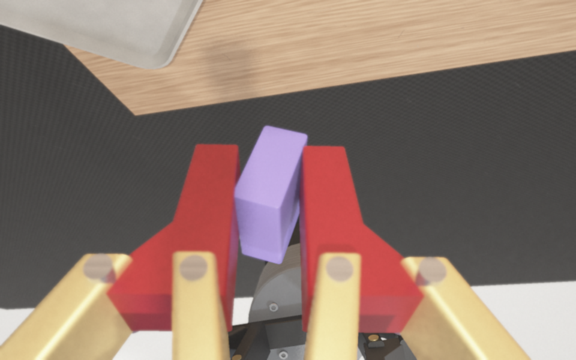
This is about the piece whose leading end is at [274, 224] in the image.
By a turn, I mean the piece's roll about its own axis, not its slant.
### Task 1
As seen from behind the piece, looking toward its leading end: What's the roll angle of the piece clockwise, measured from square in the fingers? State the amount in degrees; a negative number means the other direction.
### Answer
+17.4
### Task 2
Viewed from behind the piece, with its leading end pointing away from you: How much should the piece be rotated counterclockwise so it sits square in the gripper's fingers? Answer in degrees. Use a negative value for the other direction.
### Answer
+17.4
